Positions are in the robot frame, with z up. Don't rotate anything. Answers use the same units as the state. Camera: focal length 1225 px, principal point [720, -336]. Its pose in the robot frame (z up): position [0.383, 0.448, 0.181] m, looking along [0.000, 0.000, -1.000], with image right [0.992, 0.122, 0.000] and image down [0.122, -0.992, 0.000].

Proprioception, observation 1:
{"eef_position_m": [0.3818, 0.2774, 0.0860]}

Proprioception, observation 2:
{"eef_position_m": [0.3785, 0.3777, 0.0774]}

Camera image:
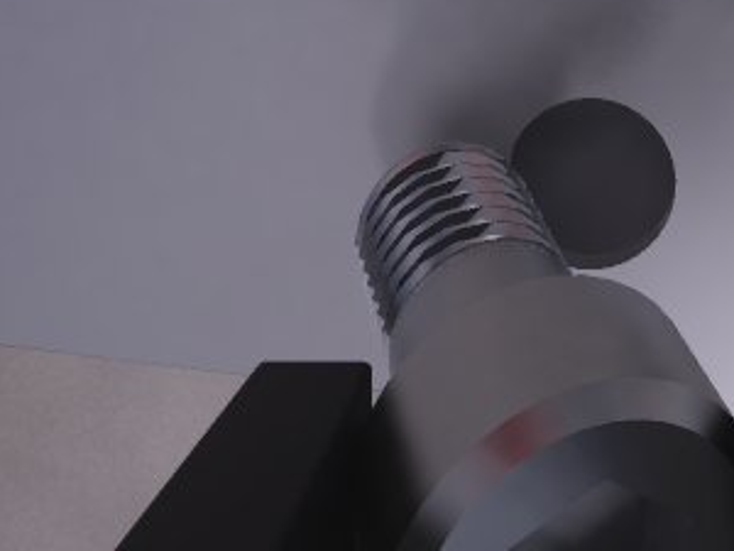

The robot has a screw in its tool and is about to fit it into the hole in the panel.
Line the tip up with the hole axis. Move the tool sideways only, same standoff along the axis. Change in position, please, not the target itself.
[0.0163, 0.0034, 0.0000]

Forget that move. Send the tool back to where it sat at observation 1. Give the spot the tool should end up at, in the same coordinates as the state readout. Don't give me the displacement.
[0.3818, 0.2774, 0.0860]

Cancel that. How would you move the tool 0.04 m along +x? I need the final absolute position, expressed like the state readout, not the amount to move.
[0.4185, 0.3777, 0.0774]
